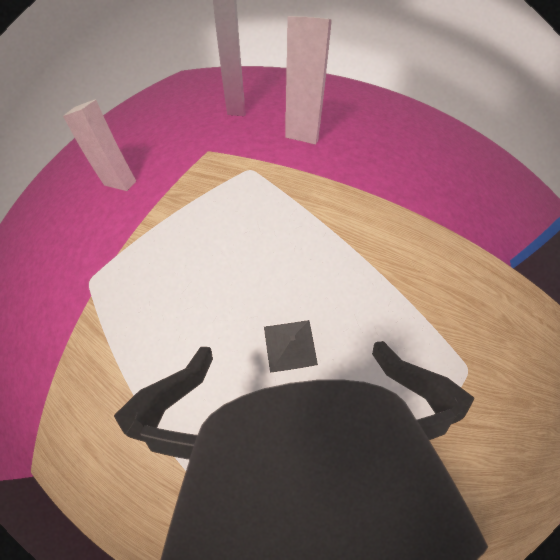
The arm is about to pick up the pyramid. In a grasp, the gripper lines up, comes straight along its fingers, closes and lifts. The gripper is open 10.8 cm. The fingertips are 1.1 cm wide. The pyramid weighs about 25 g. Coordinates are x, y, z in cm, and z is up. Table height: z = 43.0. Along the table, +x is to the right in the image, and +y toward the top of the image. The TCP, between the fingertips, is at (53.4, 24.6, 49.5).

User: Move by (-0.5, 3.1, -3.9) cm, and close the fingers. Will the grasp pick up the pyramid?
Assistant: No

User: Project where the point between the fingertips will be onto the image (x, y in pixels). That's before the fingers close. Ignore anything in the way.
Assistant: (284, 324)

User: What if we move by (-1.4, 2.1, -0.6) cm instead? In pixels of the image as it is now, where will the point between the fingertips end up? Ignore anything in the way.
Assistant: (272, 326)

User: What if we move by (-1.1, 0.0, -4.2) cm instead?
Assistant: (277, 360)
